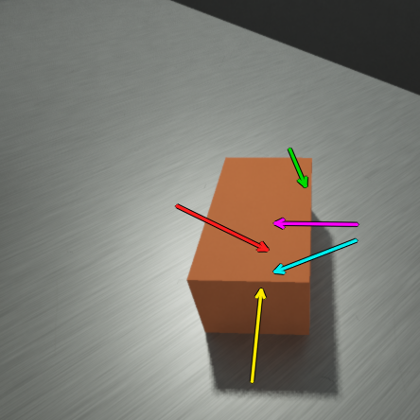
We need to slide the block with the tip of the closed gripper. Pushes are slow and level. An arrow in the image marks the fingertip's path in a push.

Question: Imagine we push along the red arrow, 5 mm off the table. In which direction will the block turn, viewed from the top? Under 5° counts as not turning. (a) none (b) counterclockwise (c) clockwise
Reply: c
